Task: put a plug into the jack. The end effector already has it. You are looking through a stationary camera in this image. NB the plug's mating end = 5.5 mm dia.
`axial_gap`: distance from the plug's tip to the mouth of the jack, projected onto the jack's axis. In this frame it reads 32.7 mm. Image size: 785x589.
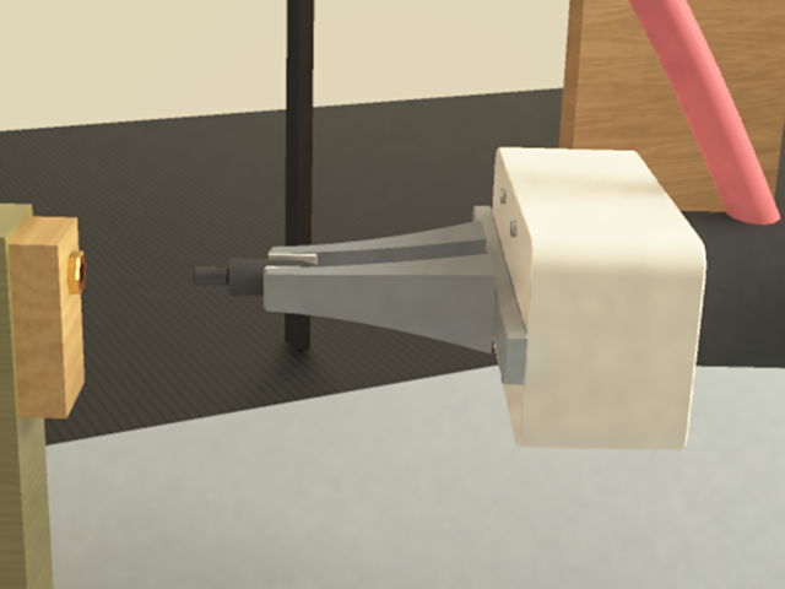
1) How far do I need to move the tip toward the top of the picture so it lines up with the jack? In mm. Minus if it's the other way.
0.1
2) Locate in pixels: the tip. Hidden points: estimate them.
(193, 275)
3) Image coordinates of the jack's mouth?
(82, 272)
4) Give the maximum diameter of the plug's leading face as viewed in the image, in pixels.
13
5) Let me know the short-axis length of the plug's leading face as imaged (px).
2
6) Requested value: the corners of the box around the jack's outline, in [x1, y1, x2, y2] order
[80, 262, 84, 283]
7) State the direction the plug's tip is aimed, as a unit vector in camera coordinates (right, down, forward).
[-1.00, -0.02, -0.02]
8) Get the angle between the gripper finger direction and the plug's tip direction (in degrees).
0
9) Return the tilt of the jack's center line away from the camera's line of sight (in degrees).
79
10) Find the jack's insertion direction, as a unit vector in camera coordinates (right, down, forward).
[-1.00, -0.02, -0.03]
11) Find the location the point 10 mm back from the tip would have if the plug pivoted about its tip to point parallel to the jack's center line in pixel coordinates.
(226, 276)
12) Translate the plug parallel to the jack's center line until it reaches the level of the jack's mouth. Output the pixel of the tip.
(81, 273)
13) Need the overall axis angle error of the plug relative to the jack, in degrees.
0
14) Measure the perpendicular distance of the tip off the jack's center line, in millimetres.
0.1
